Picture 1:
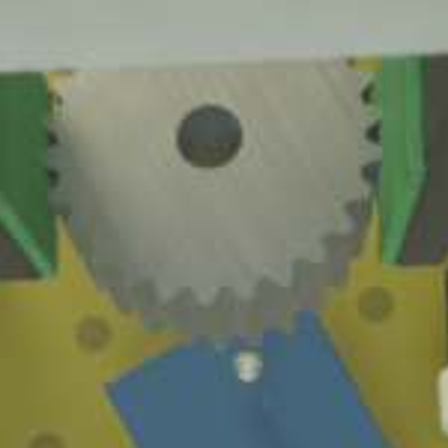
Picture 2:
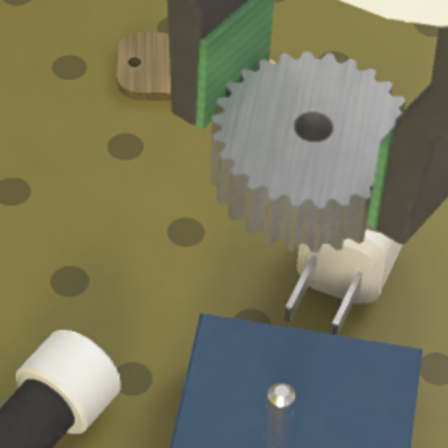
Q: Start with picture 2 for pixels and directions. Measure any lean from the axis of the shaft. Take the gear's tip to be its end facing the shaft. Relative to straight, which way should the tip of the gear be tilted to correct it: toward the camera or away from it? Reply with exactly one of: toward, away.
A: toward

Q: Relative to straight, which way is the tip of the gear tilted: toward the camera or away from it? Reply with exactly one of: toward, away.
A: away

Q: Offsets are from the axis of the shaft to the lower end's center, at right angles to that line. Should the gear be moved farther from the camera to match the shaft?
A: No

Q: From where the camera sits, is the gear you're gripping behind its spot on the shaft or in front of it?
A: Behind
